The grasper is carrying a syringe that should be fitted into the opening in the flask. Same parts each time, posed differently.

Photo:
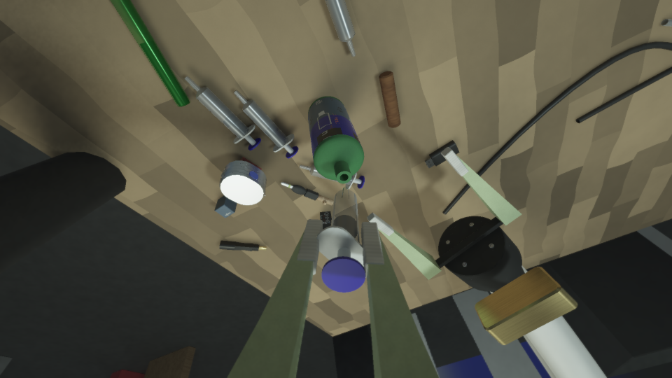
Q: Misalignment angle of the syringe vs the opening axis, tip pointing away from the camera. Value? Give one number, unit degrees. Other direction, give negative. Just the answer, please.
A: 17

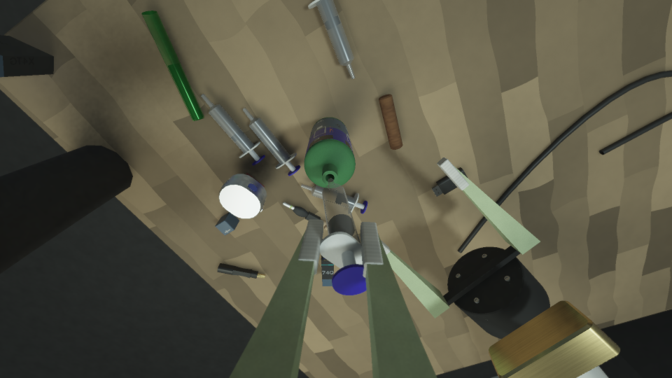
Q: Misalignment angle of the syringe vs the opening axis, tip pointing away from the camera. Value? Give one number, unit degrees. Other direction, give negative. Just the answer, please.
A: -4

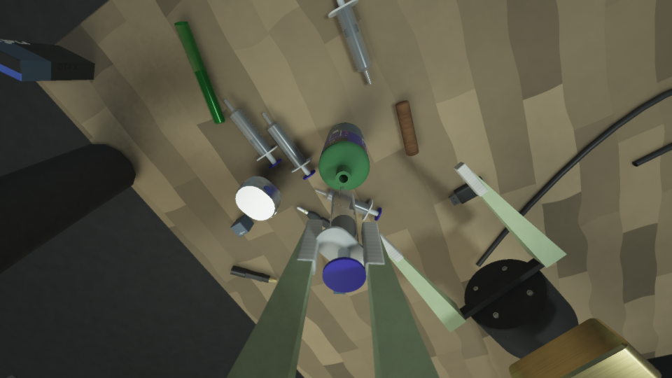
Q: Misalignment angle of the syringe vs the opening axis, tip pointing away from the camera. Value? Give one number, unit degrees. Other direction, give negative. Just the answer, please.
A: 0

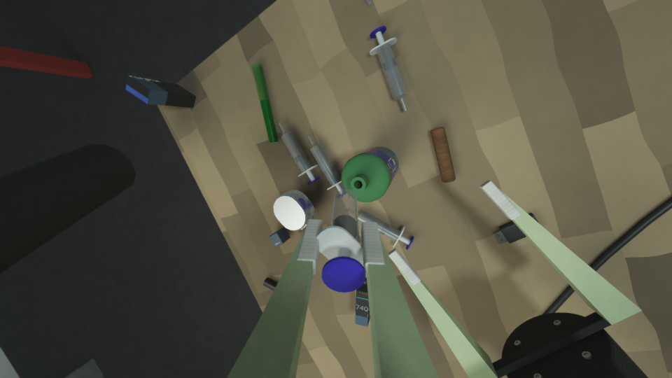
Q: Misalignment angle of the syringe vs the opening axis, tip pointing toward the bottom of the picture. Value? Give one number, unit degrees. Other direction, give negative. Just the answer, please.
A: -11

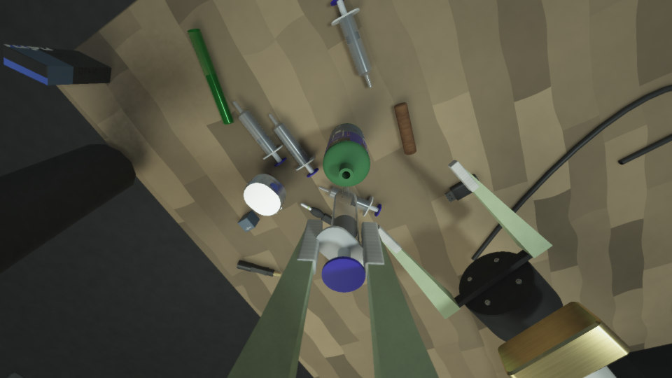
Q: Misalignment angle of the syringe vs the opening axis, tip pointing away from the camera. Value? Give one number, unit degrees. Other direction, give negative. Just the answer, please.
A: 0
